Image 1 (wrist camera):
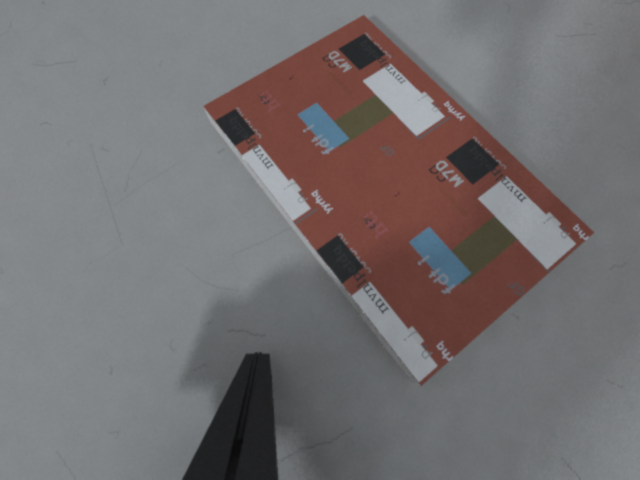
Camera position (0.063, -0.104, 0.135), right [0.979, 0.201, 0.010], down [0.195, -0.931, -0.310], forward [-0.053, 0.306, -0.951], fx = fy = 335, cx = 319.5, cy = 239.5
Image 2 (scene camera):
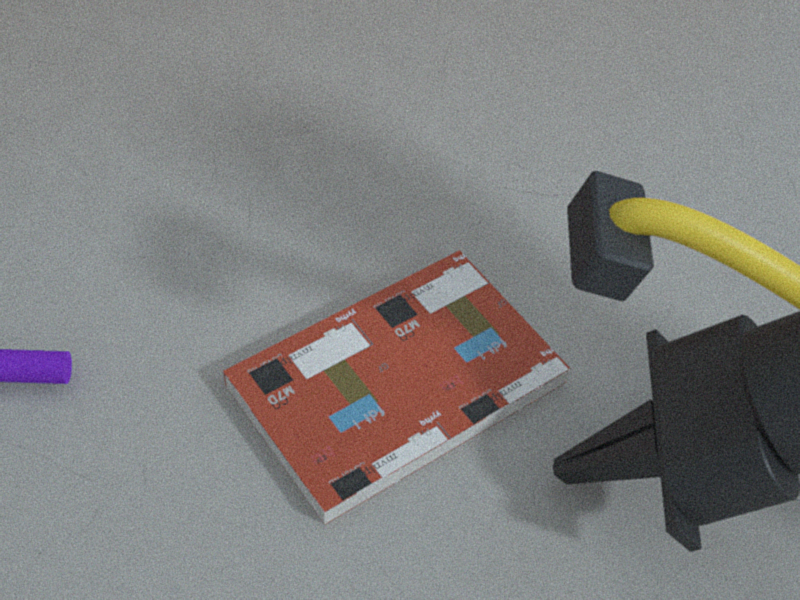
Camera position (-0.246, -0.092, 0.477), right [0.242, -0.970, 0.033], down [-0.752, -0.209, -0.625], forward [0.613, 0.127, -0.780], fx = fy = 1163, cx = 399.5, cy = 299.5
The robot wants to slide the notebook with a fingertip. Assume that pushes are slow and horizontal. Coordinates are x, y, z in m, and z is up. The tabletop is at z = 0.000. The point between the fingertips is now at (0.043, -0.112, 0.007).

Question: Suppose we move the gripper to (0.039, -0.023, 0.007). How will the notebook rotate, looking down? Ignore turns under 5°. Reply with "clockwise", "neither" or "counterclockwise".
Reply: clockwise

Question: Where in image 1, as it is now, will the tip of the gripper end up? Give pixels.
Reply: (302, 149)

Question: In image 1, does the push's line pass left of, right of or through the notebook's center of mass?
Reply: Left of it

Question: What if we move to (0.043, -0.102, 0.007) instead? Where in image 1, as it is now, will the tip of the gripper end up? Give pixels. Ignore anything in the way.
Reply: (266, 333)

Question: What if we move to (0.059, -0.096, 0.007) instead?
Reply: (310, 324)

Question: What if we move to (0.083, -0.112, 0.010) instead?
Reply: (369, 386)
